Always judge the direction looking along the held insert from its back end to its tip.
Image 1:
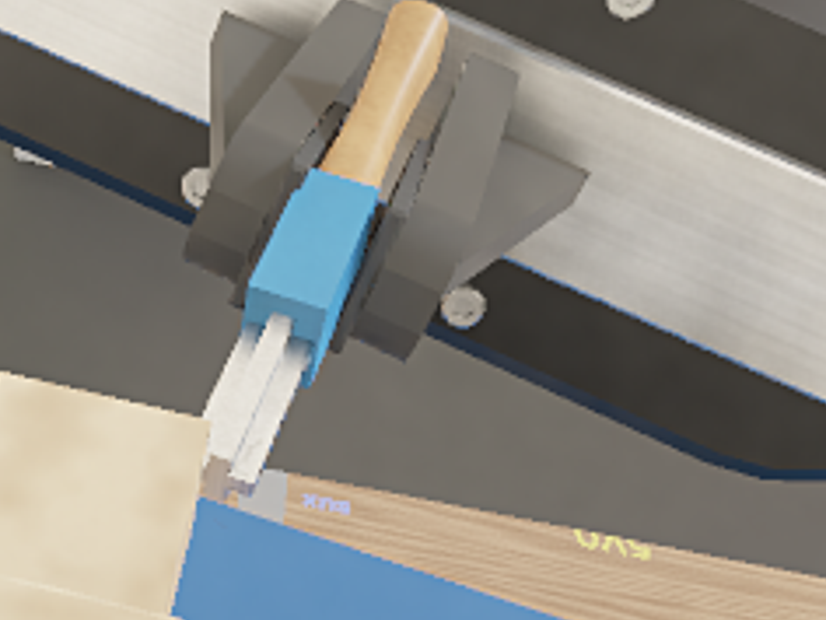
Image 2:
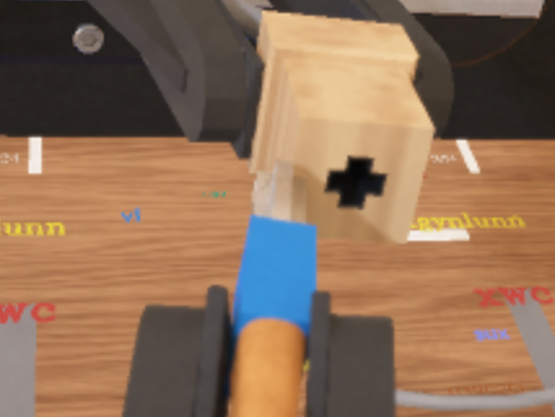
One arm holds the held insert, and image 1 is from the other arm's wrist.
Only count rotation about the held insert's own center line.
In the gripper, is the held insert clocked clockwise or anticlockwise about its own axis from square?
clockwise
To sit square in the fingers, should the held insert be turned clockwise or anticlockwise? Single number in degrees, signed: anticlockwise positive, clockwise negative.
9
